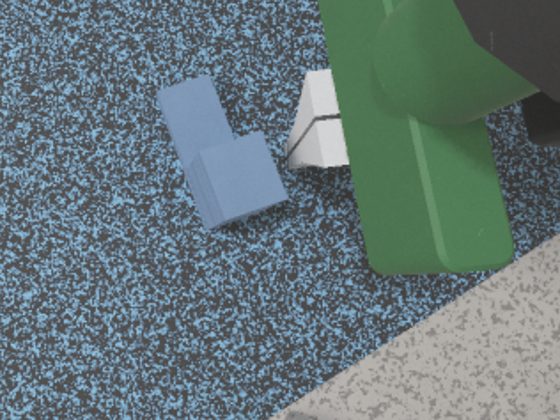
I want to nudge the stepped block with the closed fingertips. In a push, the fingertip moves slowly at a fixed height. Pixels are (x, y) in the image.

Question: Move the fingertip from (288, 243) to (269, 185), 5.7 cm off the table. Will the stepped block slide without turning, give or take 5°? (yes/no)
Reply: no
